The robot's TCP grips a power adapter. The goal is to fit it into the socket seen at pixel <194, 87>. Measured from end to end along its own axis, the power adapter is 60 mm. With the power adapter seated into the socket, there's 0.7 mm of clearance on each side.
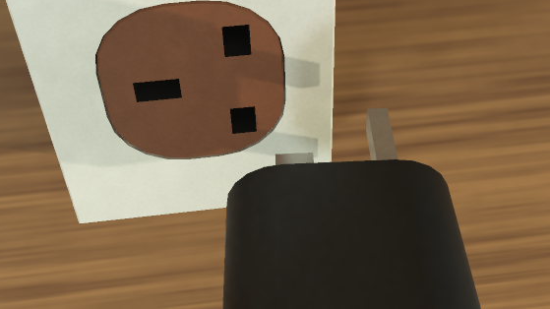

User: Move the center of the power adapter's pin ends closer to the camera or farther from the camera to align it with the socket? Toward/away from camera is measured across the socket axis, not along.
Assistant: closer
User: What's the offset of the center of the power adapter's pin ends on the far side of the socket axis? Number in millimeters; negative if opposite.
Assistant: 18
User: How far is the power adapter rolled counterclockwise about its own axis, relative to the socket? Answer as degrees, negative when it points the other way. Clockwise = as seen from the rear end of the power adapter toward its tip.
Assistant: 0
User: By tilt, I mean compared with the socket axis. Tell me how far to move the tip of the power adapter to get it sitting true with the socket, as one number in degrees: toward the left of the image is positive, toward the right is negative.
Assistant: 5°
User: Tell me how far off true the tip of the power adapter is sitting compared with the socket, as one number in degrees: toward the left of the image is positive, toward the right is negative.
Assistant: -5°
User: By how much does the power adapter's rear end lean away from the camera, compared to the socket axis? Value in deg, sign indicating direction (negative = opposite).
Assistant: -1
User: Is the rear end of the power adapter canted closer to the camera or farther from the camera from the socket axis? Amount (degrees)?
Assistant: closer, 1°
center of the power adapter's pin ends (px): (329, 156)
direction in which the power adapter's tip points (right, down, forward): [-0.03, -0.62, 0.78]
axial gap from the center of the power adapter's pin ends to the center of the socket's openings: 8 mm
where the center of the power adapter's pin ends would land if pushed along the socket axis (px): (323, 129)
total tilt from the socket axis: 5°
